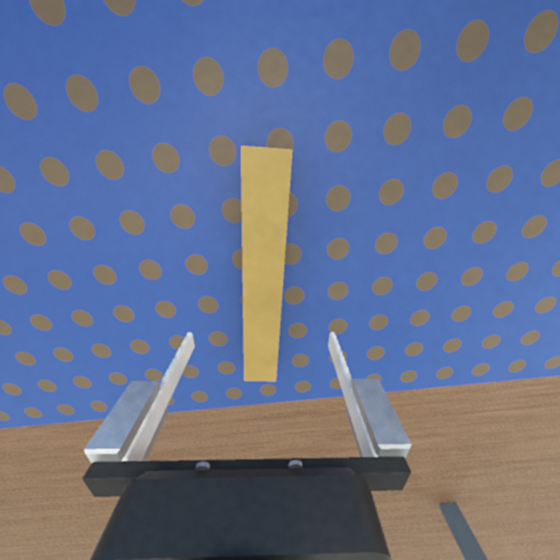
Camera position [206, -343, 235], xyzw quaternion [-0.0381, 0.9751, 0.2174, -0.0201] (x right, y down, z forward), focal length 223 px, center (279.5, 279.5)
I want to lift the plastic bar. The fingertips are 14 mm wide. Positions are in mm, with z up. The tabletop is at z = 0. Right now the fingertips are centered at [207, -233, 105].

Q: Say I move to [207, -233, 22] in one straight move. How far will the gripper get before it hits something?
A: All the way

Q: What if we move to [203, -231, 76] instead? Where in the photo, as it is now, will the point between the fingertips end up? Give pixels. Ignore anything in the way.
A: [268, 319]

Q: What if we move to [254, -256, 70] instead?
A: [207, 286]

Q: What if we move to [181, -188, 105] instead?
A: [290, 384]
